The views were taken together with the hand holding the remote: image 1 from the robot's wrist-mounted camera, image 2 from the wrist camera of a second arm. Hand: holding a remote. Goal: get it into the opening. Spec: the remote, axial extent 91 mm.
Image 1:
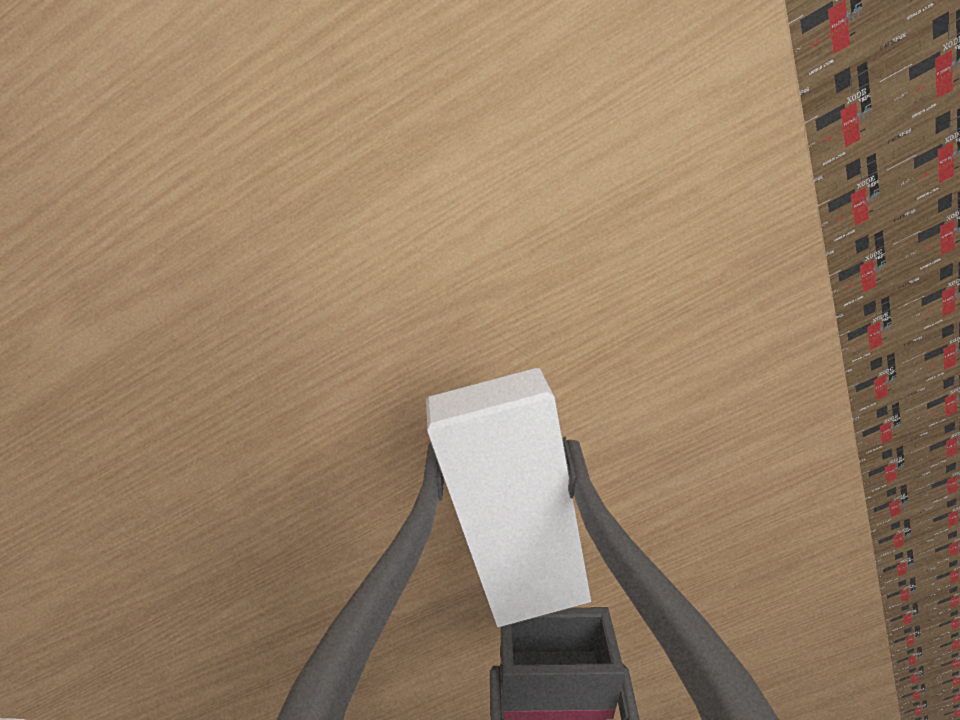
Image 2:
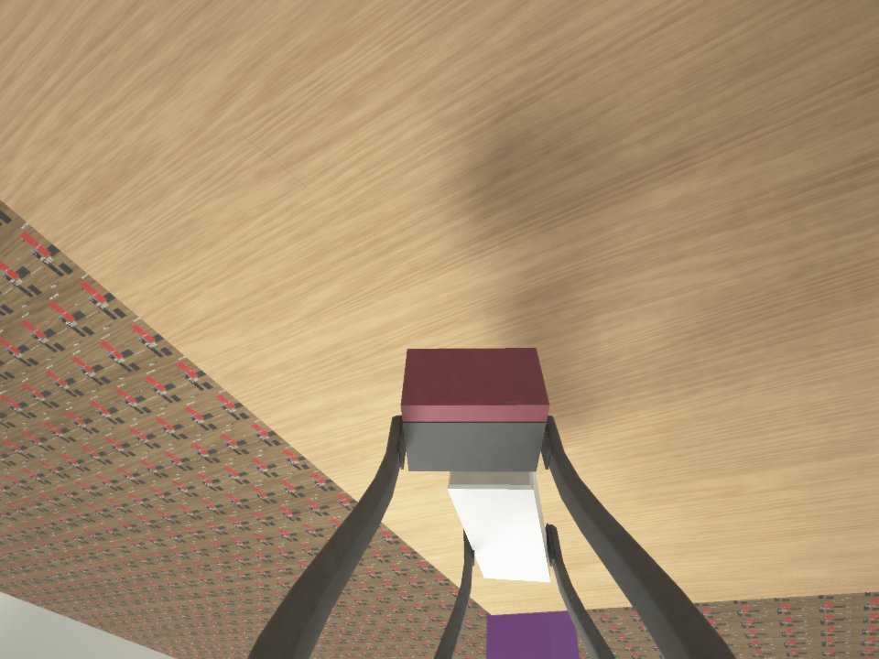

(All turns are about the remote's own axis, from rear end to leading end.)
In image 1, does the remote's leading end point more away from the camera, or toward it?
away

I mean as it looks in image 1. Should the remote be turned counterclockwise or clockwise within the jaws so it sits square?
clockwise
